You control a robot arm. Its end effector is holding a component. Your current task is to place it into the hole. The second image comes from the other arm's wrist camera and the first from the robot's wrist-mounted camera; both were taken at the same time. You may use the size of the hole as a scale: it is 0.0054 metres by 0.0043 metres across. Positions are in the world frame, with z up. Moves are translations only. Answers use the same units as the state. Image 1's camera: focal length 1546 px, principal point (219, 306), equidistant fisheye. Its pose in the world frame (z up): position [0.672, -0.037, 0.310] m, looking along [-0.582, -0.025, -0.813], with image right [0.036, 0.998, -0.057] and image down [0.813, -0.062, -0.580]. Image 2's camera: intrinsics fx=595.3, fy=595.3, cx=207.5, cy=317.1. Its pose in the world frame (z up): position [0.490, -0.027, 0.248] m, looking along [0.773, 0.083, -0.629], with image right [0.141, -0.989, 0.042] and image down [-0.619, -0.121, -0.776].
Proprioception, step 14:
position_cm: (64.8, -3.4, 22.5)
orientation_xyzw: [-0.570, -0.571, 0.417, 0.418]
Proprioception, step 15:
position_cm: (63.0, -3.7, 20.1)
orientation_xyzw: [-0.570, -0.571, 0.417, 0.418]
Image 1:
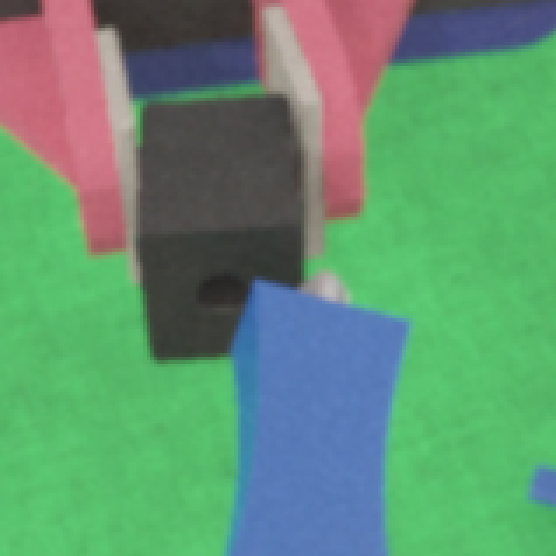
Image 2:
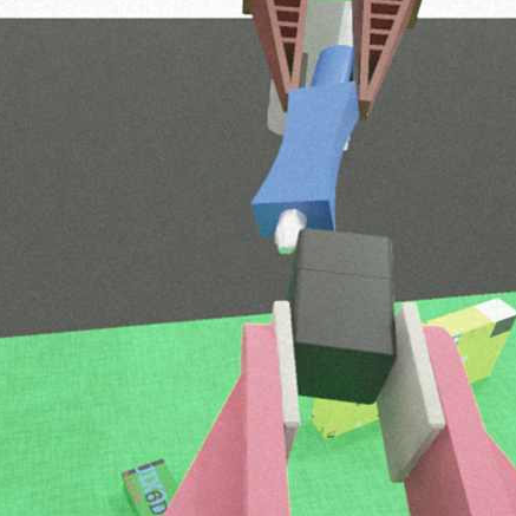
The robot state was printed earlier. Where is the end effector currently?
(63.0, -3.7, 20.1)
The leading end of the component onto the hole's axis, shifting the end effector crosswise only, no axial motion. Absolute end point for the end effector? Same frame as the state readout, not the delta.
(63.0, -4.7, 20.0)
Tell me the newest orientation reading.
[-0.570, -0.571, 0.417, 0.418]
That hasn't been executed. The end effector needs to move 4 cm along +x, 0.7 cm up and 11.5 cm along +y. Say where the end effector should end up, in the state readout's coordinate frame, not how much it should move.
(67.0, 7.8, 20.8)
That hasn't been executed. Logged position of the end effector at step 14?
(64.8, -3.4, 22.5)
